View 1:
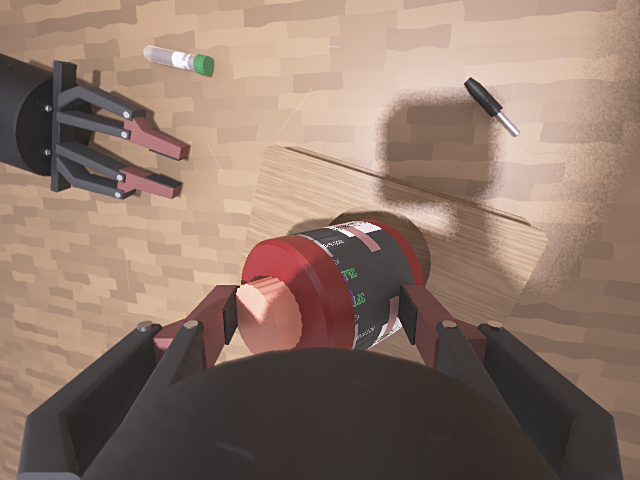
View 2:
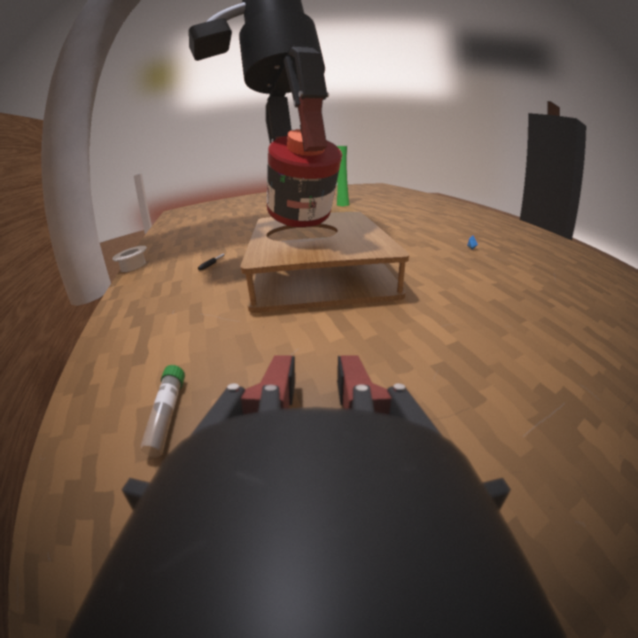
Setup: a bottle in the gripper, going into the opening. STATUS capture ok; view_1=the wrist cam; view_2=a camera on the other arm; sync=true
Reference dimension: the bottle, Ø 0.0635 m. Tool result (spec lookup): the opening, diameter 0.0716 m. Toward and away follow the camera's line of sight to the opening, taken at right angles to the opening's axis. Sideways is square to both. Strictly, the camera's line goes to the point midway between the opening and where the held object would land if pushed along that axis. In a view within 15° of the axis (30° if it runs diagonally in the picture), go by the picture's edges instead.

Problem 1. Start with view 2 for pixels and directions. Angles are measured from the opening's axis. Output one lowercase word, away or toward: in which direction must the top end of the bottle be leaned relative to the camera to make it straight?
away
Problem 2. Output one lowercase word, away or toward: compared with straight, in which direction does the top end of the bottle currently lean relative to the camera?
toward
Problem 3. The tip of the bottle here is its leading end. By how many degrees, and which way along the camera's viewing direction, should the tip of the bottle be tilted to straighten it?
26° toward the camera
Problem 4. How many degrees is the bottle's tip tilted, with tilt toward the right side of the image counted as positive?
-8°
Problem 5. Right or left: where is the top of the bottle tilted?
right
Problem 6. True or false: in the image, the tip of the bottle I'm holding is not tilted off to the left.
False
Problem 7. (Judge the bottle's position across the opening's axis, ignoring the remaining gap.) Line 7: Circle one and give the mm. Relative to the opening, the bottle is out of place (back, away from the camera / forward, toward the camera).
Back, away from the camera, 5 mm
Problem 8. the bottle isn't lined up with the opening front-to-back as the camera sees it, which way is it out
back, away from the camera
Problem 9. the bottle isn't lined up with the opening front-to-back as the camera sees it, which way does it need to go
forward, toward the camera
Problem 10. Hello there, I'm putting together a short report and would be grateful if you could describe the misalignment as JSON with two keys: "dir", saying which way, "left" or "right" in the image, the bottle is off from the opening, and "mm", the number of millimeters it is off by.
{"dir": "left", "mm": 2}
